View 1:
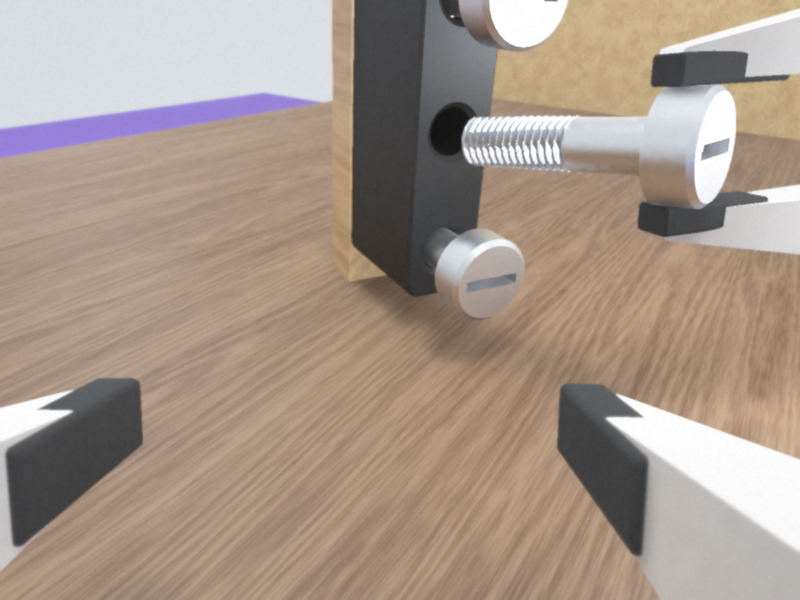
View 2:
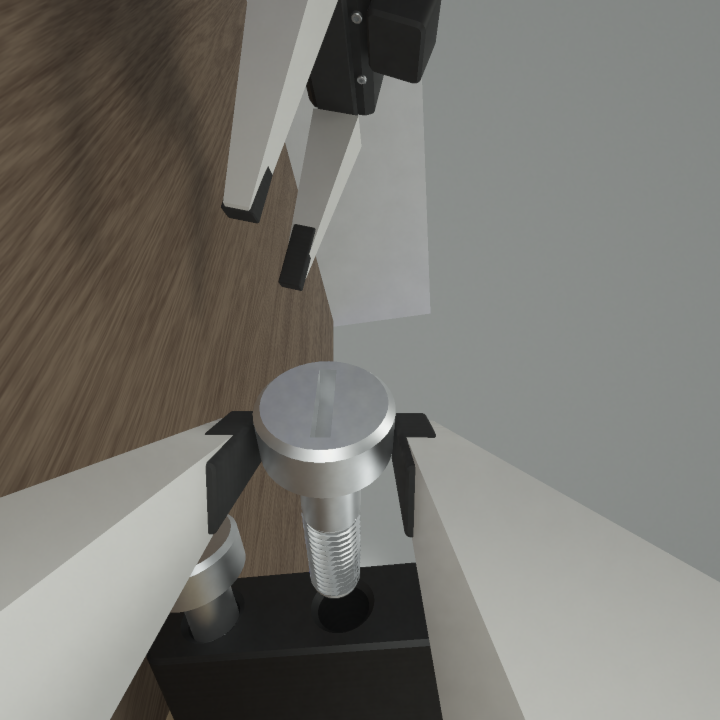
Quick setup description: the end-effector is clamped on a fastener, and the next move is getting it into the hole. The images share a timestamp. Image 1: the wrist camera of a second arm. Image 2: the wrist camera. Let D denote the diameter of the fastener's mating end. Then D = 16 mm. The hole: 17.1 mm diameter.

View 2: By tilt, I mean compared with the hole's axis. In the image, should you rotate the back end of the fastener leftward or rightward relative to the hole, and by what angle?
Leftward, 4°
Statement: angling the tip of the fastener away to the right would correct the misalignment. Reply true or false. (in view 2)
true
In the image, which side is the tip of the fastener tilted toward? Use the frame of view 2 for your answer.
Left
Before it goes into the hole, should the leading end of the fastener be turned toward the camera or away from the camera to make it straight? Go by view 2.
toward
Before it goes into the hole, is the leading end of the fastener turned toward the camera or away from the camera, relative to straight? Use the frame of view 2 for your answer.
away
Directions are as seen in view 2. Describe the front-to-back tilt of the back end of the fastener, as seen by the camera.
Leaning toward the camera
